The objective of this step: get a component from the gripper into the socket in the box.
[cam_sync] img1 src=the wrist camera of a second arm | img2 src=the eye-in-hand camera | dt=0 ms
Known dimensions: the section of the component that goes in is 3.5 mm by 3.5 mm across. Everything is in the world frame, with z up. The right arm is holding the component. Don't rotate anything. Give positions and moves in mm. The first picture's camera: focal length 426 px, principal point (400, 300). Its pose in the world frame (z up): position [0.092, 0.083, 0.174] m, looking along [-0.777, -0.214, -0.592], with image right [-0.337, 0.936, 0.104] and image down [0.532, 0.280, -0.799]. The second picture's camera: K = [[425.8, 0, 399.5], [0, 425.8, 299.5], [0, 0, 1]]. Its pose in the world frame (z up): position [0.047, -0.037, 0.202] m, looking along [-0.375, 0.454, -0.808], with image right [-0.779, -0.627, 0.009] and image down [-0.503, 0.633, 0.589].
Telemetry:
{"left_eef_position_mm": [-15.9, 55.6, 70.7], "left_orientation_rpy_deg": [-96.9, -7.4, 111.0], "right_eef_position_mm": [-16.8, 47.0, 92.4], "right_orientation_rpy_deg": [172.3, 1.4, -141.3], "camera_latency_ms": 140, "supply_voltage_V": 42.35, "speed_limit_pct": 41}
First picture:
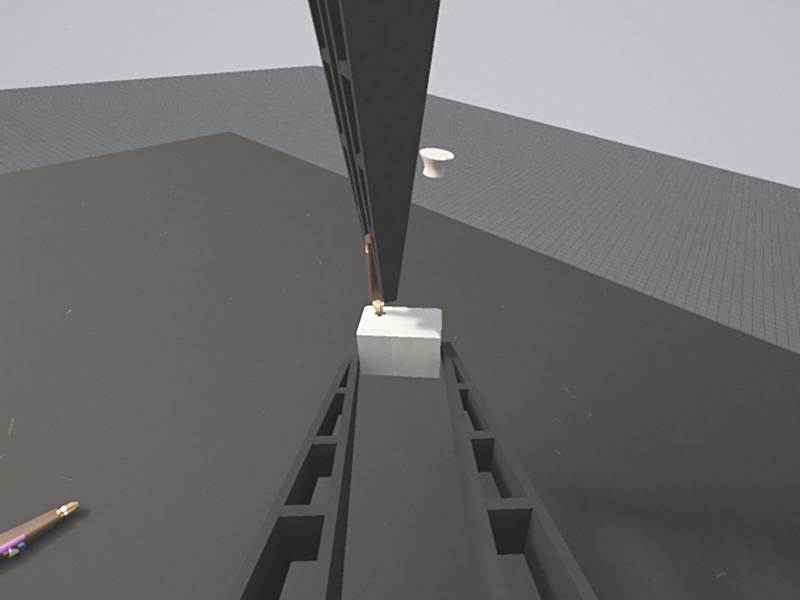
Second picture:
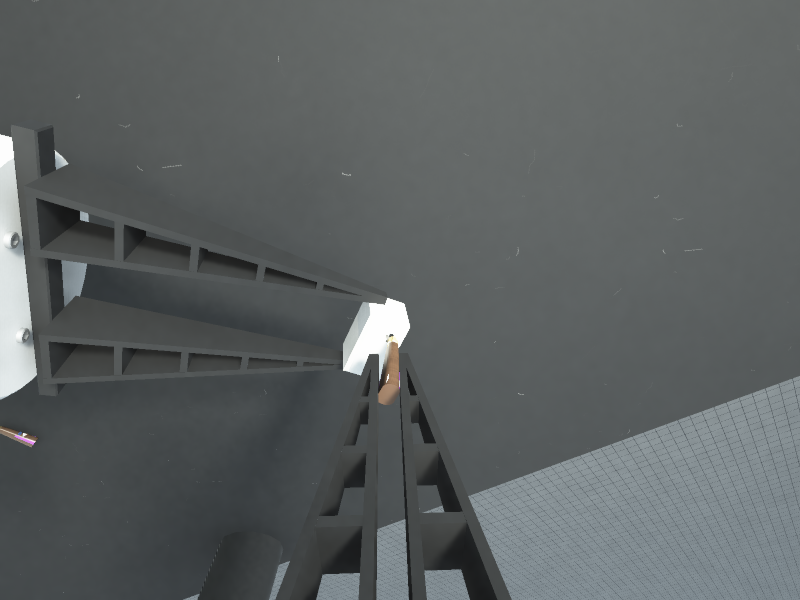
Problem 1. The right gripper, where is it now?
[-16.8, 47.0, 92.4]

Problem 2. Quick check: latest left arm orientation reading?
[-96.9, -7.4, 111.0]

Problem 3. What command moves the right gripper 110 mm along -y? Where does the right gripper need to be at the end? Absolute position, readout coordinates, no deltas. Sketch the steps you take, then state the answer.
Now at [-16.8, 47.0, 92.4]
Move by [0.0, -110.0, 0.0]
x: -16.8 + 0.0 = -16.8
y: 47.0 - 110.0 = -63.0
z: 92.4 + 0.0 = 92.4
So: [-16.8, -63.0, 92.4]
